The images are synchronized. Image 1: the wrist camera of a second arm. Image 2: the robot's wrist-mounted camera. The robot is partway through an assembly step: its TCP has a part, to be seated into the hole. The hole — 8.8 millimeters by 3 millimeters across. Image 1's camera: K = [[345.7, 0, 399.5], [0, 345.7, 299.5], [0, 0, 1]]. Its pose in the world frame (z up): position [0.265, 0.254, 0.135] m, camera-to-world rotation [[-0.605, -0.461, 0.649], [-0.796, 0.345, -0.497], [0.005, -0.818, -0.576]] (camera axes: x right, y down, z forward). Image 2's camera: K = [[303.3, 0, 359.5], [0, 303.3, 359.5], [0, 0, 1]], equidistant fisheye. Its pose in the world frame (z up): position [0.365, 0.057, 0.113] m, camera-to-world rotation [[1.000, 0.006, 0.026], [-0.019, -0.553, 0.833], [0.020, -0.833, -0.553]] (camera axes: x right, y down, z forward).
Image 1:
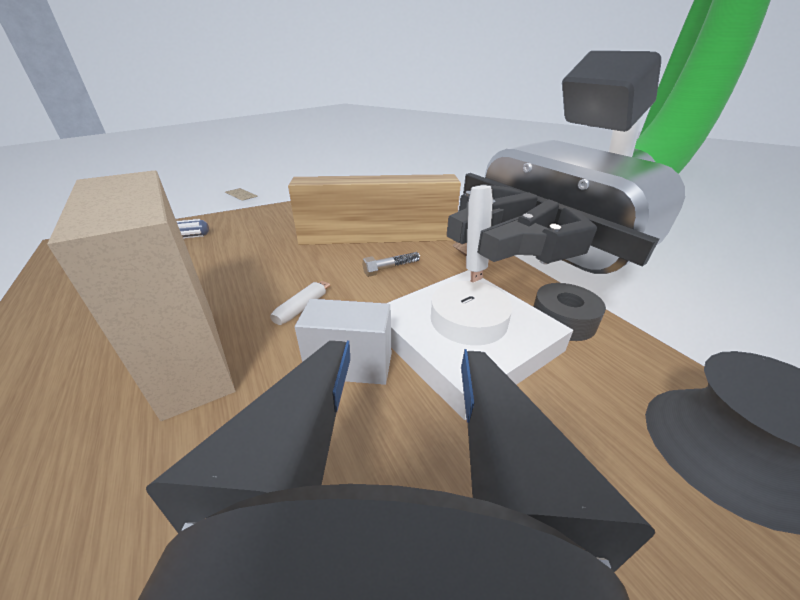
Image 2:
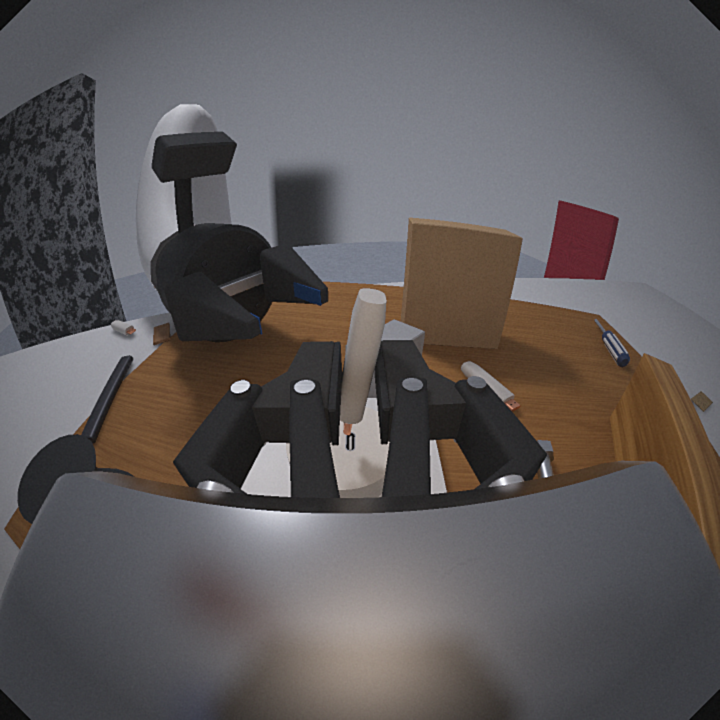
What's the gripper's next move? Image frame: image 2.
Tilt the part's top 8 deg left, pivoting on its tip. Shift the part 1.2 mm right and 3.4 mm farther from the camera. Then push it straight in.
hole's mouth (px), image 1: (467, 299)
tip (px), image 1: (476, 280)
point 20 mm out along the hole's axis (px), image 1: (472, 267)
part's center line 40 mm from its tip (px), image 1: (480, 203)
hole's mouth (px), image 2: (350, 441)
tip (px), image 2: (347, 426)
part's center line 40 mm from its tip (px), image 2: (367, 321)
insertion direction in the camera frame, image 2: [-0.02, 0.83, 0.55]
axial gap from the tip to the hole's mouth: 11.7 mm
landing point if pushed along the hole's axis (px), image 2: (347, 448)
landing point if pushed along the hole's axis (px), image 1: (473, 298)
